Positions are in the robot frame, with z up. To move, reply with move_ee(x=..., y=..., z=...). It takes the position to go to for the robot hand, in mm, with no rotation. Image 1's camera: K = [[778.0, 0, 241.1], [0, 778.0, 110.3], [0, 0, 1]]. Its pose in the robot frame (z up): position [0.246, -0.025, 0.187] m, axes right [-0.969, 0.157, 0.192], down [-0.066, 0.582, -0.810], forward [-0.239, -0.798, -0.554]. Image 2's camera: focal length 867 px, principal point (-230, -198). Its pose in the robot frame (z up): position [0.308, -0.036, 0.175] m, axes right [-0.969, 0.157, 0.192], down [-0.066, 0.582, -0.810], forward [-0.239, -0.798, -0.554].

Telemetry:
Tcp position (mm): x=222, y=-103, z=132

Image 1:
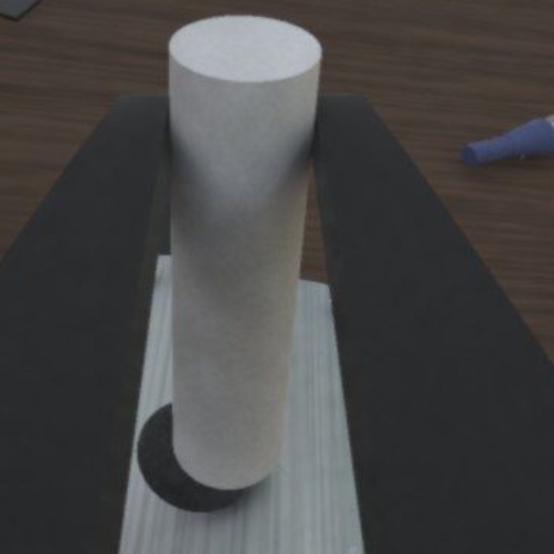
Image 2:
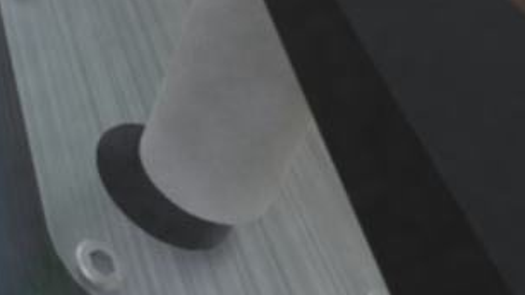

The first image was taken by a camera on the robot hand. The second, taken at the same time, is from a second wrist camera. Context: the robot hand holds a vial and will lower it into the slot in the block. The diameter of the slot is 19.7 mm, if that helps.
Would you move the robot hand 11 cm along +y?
move_ee(x=222, y=7, z=132)
